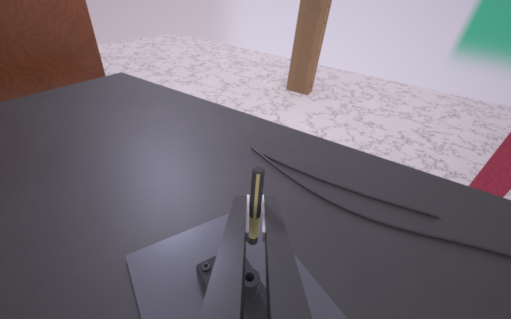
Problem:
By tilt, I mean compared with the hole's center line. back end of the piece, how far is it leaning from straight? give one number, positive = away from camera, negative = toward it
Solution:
+2.3°
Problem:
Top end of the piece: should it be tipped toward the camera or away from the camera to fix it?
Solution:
toward
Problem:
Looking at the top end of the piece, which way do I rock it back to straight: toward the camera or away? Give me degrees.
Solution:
Toward the camera, 2.3°
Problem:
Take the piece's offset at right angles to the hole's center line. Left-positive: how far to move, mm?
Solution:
-1 mm
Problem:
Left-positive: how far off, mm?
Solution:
1 mm
